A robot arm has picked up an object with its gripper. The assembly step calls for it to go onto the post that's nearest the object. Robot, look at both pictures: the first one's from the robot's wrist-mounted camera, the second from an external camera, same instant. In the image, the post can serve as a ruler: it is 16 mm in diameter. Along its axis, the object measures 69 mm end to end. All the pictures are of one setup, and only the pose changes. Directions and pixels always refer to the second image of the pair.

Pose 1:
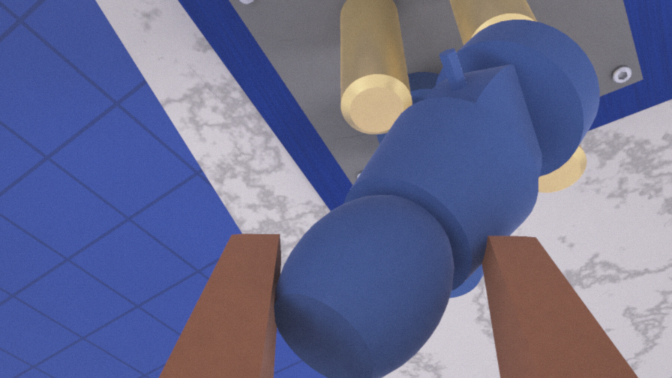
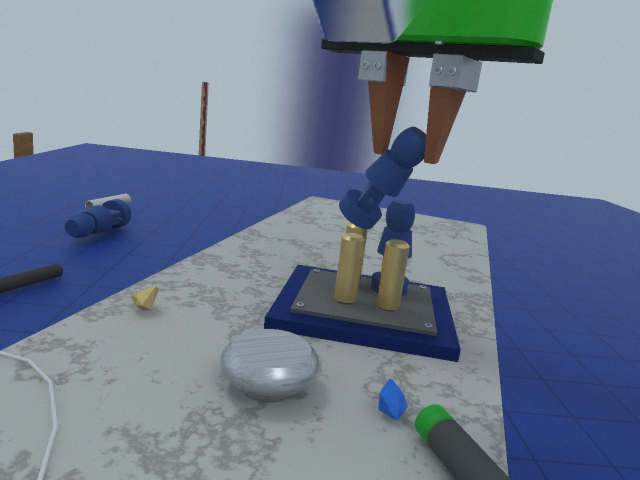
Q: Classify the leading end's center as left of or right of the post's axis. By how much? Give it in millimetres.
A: 0.3 mm left

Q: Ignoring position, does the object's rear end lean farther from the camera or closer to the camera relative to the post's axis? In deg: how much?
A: 18 deg closer

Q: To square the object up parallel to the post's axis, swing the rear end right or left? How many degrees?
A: 28 deg left
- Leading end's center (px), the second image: (356, 214)

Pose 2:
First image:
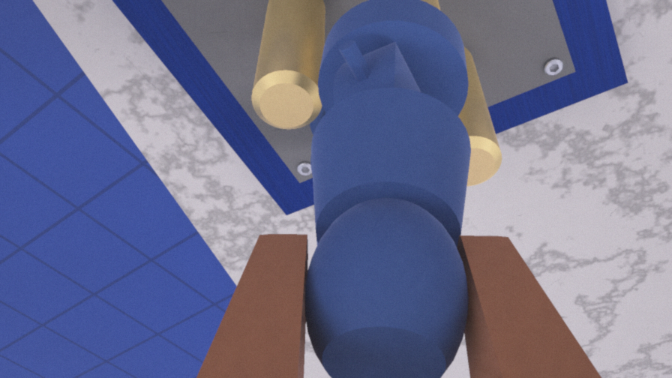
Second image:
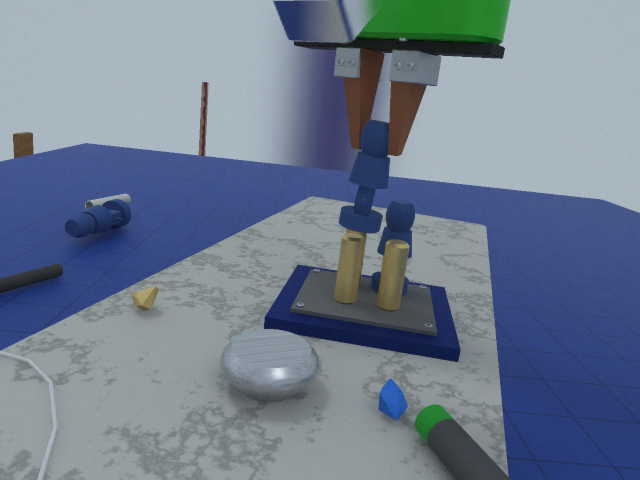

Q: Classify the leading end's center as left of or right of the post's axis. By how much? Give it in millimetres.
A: 2.7 mm right

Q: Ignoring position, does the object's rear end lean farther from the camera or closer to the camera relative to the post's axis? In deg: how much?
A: 2 deg closer

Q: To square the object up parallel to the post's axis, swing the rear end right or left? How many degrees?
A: 4 deg left
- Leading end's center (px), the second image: (359, 226)

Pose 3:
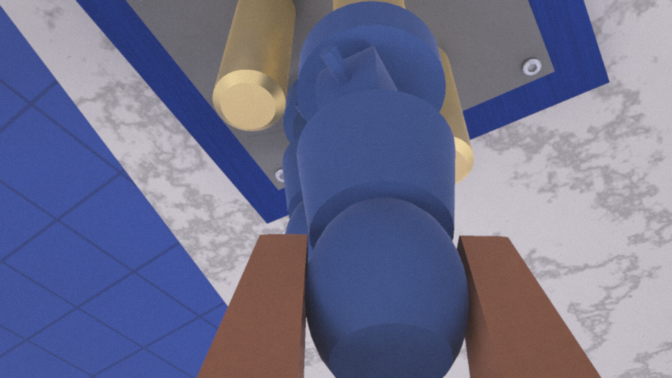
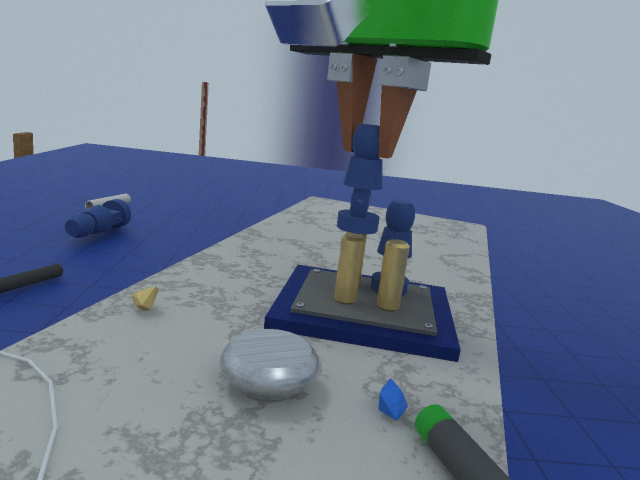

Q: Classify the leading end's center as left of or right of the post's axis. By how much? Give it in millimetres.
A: 1.6 mm right

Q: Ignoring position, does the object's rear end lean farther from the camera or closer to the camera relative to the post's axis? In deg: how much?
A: 0 deg

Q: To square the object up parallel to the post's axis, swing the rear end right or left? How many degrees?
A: 0 deg
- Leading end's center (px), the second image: (357, 228)

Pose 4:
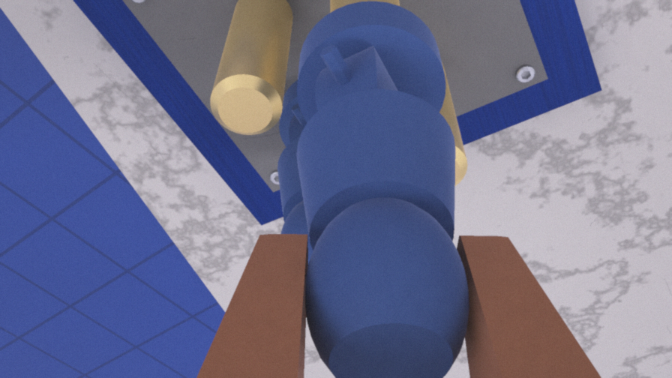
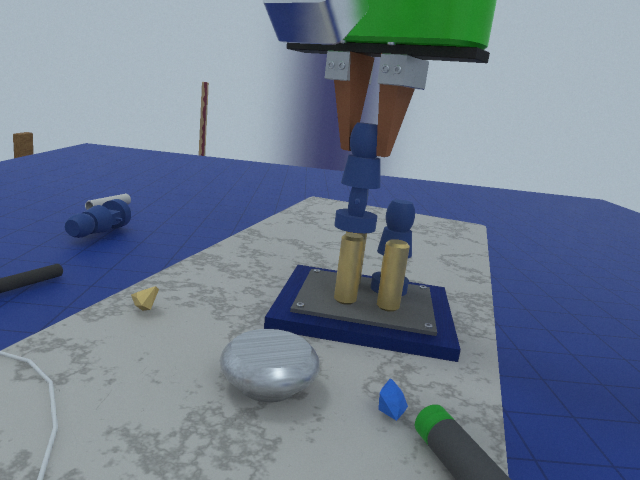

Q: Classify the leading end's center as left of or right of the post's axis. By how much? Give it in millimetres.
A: 0.0 mm

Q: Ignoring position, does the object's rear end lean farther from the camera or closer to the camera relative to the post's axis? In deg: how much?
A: 0 deg

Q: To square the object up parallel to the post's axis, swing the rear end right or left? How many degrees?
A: 0 deg
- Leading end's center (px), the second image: (354, 227)
